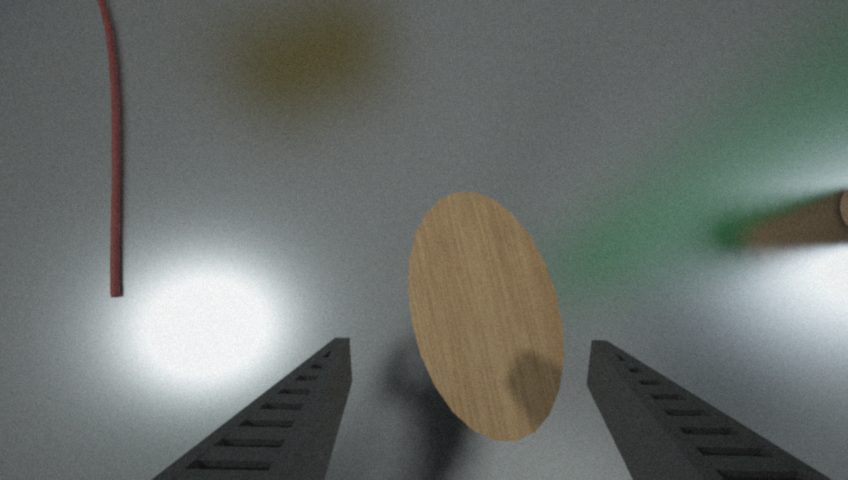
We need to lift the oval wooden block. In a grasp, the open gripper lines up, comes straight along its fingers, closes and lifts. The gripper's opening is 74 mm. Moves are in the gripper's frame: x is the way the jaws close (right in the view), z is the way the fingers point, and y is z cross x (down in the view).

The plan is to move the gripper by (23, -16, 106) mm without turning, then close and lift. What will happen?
A finger hits the oval wooden block on the way in.

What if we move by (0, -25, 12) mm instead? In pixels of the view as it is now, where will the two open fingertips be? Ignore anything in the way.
(354, 272) and (584, 273)

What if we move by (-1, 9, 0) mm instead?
(349, 385) and (582, 388)
